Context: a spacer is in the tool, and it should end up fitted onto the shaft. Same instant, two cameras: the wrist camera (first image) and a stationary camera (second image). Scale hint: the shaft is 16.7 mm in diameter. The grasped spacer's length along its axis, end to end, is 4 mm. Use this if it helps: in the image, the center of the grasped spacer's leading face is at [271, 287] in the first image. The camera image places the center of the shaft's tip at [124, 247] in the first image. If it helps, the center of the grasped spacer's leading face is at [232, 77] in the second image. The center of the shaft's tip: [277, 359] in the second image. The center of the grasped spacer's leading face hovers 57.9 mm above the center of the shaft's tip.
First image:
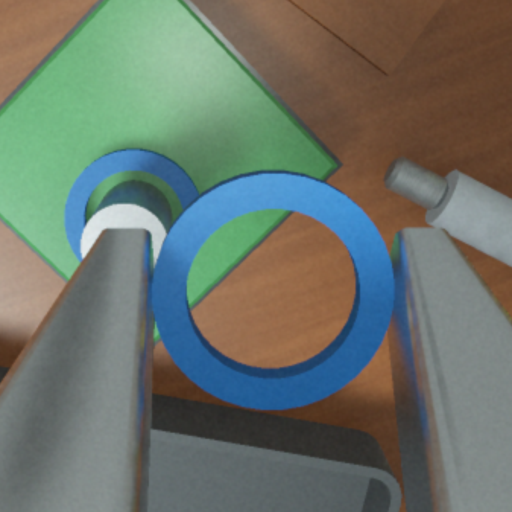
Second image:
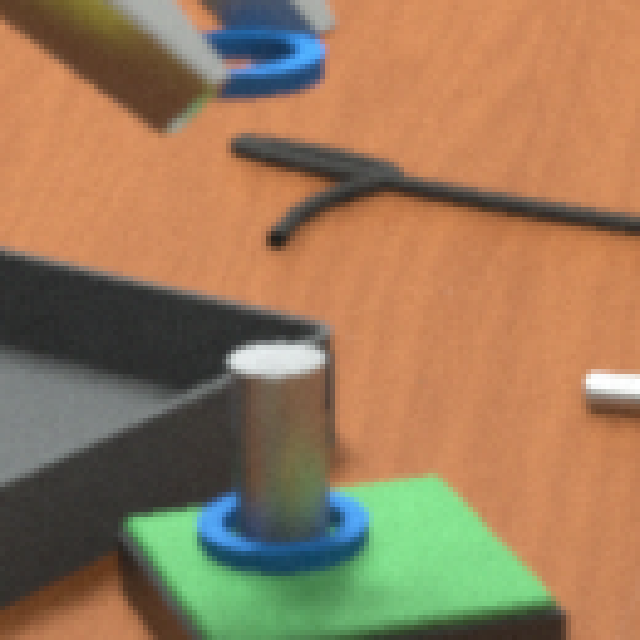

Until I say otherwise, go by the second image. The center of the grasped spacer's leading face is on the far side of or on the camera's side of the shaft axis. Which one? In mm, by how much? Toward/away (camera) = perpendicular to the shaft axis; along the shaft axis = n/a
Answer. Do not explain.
camera's side, 23.2 mm
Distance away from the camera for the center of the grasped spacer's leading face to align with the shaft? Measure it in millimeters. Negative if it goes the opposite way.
23.2
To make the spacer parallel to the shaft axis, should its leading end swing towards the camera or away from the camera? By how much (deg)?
away, 1°
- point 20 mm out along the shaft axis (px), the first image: [117, 270]
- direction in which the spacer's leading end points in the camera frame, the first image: [0.00, -0.27, 0.96]
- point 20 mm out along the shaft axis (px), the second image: [273, 251]
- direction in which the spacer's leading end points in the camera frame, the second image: [0.03, 0.94, 0.33]
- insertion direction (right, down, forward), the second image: [0.04, 0.93, 0.35]
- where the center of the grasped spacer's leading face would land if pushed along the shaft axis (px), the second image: [245, 407]
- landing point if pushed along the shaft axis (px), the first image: [246, 215]
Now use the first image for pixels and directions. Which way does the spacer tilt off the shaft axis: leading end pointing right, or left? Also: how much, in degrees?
right, 1°
